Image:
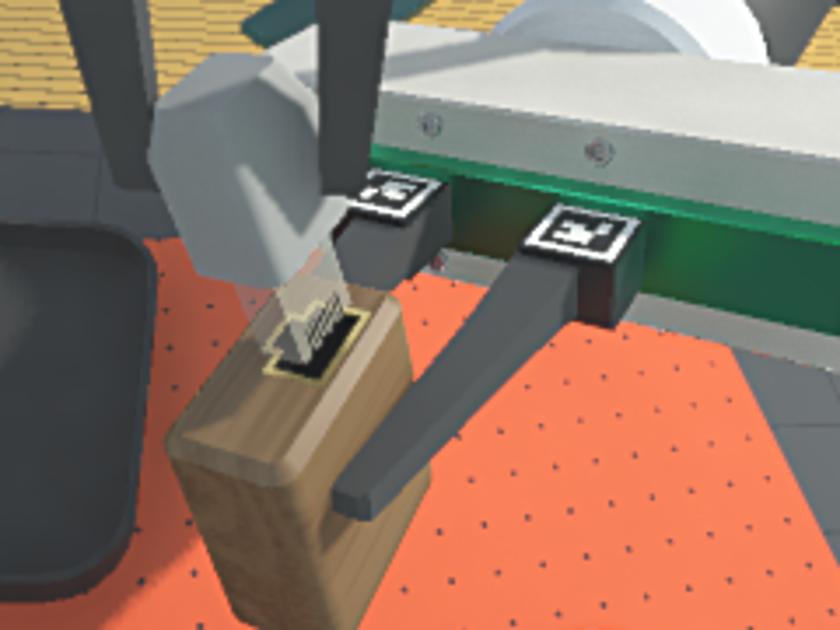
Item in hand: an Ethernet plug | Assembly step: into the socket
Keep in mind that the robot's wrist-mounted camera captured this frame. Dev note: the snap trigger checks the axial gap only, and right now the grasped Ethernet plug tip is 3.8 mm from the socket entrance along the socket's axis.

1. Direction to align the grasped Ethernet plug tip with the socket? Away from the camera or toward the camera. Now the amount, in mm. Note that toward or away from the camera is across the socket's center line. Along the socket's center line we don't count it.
Away, 1.2 mm

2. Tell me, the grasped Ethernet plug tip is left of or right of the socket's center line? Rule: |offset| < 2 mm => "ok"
ok

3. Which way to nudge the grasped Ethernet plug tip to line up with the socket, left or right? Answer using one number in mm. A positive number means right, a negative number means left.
0.8

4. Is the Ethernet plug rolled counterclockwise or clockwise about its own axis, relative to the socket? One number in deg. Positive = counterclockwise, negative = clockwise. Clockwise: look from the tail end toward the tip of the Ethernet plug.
-3.3

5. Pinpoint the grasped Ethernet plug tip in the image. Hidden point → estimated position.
[307, 328]

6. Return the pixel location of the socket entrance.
[318, 341]

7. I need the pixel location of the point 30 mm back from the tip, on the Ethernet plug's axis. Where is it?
[236, 137]

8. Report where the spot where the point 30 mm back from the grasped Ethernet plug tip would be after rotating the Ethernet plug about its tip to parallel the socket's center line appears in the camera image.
[257, 137]

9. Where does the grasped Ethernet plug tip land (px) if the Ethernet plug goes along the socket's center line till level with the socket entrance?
[313, 350]
